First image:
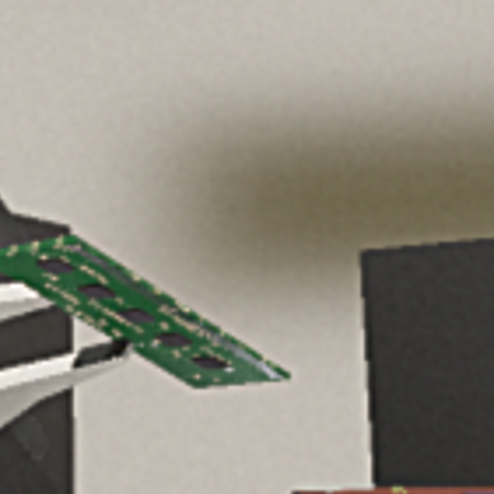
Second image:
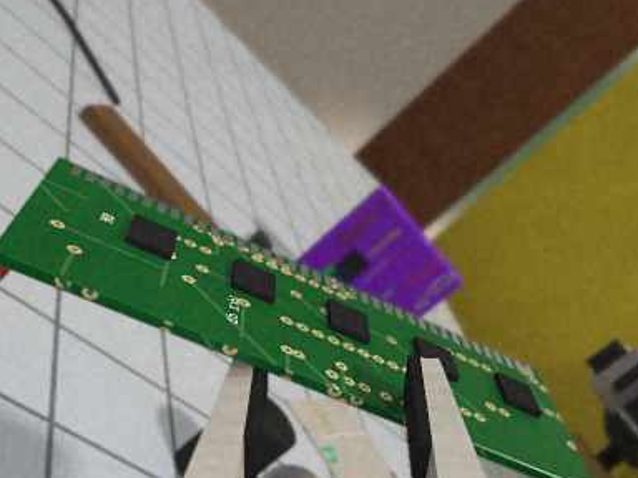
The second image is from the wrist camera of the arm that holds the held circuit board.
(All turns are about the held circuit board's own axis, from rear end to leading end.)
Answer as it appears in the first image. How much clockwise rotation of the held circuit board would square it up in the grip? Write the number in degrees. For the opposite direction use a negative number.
24
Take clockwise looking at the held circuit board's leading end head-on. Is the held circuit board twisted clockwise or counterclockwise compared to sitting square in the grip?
Counterclockwise
